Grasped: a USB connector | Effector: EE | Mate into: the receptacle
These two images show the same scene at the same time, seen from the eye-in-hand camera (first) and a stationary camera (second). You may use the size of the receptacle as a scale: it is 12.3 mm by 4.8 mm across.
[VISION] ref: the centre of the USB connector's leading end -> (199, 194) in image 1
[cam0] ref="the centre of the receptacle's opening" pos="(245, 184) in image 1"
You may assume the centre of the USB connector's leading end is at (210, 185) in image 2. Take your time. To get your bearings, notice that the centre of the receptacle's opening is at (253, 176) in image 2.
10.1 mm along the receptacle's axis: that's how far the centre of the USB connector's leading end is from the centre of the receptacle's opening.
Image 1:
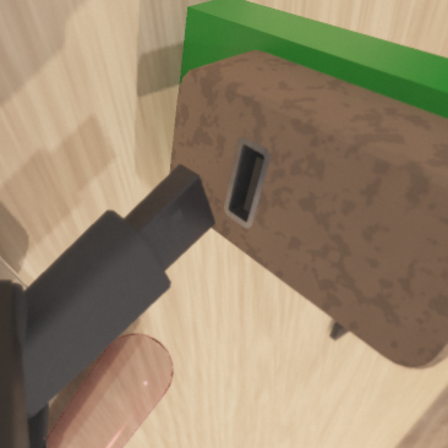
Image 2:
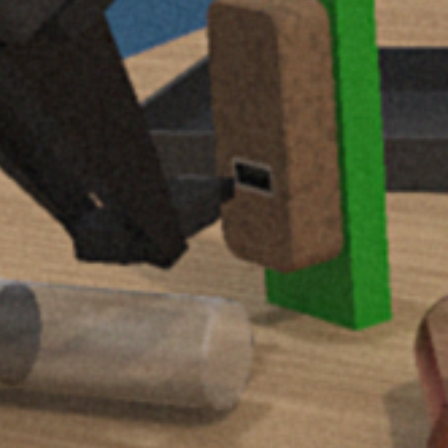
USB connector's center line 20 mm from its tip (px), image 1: (106, 283)
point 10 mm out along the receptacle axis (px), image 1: (197, 204)
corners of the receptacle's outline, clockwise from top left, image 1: (243, 143), (265, 155), (247, 223), (228, 209)
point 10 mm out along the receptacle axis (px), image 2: (216, 187)
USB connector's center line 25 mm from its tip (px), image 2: (158, 215)
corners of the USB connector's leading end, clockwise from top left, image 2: (184, 173), (235, 176), (236, 197), (185, 194)
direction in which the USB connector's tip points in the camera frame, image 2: [0.45, -0.33, 0.83]
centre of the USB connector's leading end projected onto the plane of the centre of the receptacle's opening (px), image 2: (247, 174)
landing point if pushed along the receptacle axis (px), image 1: (248, 174)

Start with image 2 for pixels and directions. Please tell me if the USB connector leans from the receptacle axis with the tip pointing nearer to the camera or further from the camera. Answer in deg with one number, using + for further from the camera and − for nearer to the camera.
+26.9

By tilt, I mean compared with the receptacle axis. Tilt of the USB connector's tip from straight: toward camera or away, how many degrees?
Away, 26.9°

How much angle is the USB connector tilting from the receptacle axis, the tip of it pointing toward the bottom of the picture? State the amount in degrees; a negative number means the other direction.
-6.6

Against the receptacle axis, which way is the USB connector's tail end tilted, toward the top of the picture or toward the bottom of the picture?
down

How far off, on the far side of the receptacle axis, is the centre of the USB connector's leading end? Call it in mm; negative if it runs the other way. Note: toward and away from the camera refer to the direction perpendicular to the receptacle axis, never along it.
+2

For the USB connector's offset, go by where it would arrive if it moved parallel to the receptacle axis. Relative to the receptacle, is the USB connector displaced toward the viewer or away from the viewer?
Away from the viewer

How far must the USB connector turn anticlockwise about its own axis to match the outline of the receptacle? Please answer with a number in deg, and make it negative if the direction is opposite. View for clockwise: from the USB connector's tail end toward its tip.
0.0

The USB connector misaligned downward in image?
No

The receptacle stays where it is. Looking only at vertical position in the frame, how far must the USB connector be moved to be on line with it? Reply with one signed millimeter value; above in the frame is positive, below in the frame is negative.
-1 mm

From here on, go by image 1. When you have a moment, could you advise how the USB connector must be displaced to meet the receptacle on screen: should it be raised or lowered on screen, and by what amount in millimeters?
Lowered, 1 mm

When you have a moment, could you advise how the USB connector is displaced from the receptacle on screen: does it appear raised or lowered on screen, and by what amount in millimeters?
Raised, 1 mm

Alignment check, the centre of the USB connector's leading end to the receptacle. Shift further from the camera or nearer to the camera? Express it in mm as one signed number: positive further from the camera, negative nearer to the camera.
+1

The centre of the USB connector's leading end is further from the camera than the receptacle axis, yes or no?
no
